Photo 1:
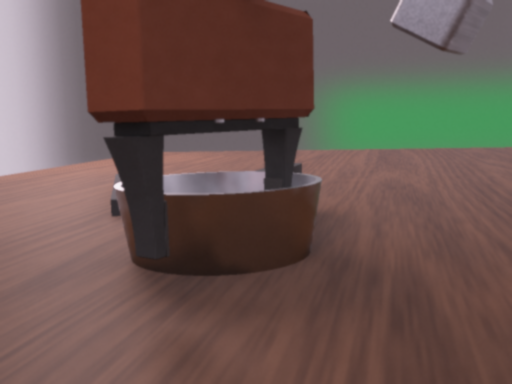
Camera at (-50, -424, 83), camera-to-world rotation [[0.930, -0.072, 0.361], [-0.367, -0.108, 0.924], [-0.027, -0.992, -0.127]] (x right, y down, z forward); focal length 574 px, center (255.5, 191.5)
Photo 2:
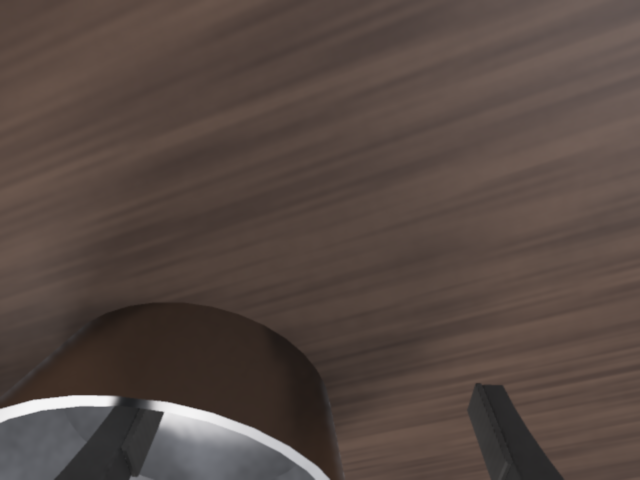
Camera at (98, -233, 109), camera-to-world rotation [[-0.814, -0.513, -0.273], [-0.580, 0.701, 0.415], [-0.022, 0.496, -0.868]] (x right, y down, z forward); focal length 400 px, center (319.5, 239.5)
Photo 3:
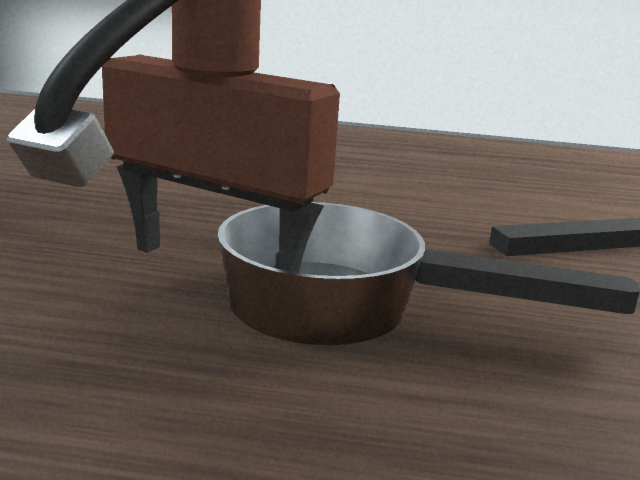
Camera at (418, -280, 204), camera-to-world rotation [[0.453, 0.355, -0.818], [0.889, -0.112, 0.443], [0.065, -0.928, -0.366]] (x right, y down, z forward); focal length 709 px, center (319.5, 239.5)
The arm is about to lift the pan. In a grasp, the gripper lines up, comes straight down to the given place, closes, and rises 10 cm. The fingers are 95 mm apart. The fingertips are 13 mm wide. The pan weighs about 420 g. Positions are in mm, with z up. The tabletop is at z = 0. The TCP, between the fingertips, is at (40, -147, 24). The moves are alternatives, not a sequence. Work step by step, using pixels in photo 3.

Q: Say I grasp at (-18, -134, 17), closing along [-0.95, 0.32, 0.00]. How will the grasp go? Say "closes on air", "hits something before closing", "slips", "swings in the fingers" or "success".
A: Open fingertips: (204, 218) and (202, 270)
Their height above the table: 17 mm
Way in: clear.
Between the pads: nothing. They close 4 mm to the side of it.
Answer: closes on air

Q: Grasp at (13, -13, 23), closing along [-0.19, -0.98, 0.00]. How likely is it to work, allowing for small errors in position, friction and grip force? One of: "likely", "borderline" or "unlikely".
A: Open fingertips: (315, 233) and (437, 228)
Their height above the table: 23 mm
Way in: a finger hits the pan at (315, 203).
Answer: unlikely
